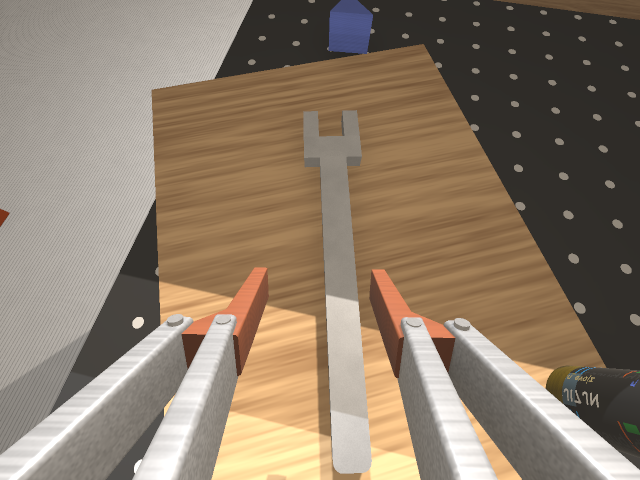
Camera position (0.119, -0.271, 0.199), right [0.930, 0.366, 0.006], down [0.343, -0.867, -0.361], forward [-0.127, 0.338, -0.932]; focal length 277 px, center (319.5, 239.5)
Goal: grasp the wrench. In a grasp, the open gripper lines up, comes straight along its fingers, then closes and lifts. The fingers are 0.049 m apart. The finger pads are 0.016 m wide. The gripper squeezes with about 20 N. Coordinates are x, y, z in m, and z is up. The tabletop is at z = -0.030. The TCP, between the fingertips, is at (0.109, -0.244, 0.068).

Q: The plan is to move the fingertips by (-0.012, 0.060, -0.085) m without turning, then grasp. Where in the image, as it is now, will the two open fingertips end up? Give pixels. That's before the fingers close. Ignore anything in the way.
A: (303, 234) and (360, 235)

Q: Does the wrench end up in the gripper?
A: Yes

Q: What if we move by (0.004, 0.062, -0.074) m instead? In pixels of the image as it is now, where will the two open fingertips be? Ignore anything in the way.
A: (321, 233) and (382, 234)

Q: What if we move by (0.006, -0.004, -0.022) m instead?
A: (281, 301) and (370, 303)

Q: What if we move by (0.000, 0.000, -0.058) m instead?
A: (282, 301) and (355, 302)

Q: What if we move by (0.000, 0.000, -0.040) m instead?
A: (279, 296) and (358, 298)

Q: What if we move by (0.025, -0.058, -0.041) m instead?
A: (276, 416) and (368, 417)

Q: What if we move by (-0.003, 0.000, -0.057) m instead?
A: (278, 299) and (350, 300)

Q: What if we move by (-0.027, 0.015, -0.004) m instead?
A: (234, 239) and (327, 240)

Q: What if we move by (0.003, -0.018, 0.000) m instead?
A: (257, 322) and (364, 323)
